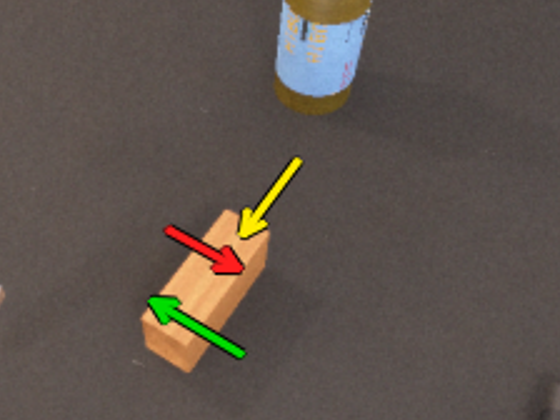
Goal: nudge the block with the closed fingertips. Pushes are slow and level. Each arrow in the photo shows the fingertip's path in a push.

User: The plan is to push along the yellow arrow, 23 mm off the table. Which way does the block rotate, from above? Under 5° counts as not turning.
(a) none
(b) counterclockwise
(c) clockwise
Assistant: a
